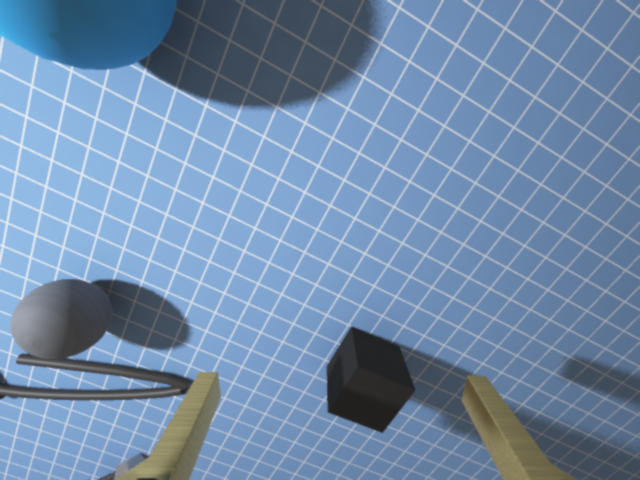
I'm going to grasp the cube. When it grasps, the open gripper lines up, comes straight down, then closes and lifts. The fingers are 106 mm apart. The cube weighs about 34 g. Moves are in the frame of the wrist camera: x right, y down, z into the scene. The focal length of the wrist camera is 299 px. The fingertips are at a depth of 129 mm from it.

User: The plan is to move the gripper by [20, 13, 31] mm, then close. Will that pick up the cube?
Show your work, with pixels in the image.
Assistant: Open fingertips: [275, 382] and [473, 384]
Their height above the table: 26 mm
Way in: clear.
The fingers overlap it by 8 mm from their tips.
Width at the pads: 41 mm
Once gripped, the pads press on it about 10° from head-on.
Weight: about 34 g
Center of mass: [366, 376], 5 mm horizontally from the middle of where it's gripped
The pads can hold that.
Answer: Yes
